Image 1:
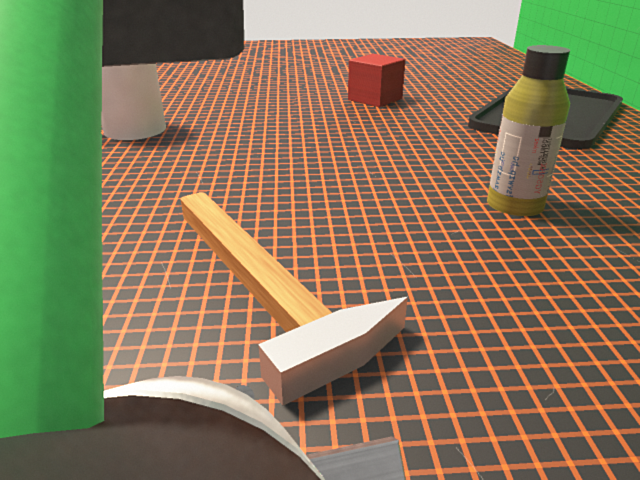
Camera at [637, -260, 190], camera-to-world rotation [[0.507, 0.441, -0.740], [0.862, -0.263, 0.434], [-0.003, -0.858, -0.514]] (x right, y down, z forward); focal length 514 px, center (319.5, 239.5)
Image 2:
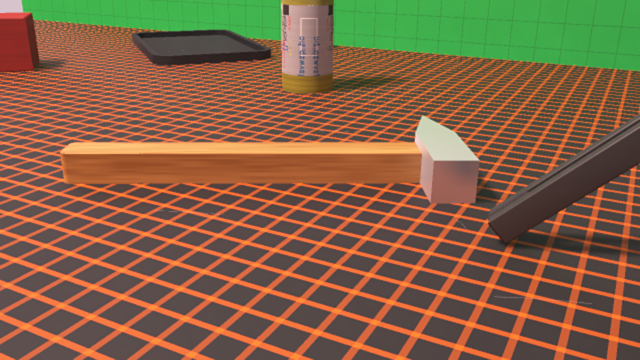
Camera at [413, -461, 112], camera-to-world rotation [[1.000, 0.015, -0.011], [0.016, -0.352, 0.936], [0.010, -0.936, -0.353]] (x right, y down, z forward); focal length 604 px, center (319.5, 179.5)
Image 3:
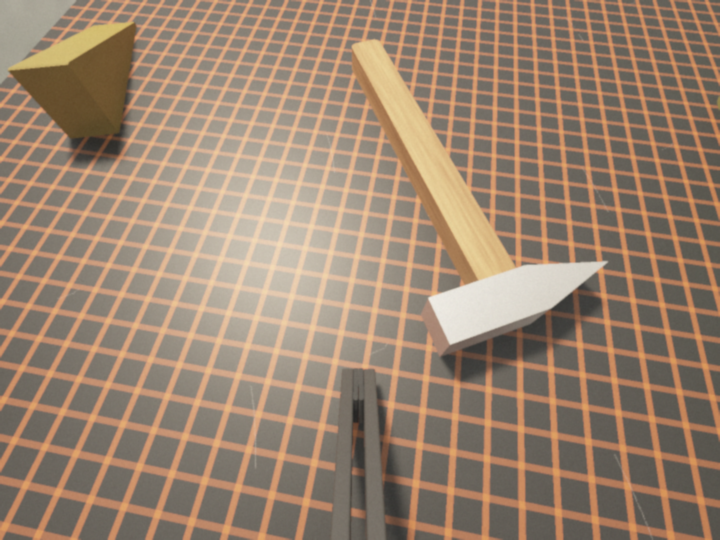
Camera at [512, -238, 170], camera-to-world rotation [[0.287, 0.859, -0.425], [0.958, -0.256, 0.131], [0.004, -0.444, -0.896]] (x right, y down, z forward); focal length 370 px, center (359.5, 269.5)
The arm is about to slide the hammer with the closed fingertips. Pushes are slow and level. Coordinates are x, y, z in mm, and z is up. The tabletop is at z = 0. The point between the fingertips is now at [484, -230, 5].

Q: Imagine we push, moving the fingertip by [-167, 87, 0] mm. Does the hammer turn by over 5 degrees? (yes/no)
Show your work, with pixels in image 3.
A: The push goes from [358, 379] to [412, 89].
In image 3, it goes mostly up.
The center of mass is at [488, 280]. Projected to the push's height, it's at [485, 284].
The push's line passes left of the center of mass.
Pushing up, left of the center of mass, turns it clockwise.
Answer: yes
